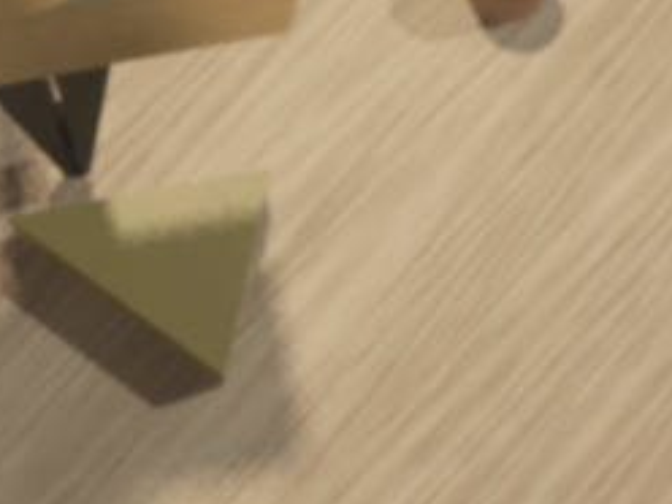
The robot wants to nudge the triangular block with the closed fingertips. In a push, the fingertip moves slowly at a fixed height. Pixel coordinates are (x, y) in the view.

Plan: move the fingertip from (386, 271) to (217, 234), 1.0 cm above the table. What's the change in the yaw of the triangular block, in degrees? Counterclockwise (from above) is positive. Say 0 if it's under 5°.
21
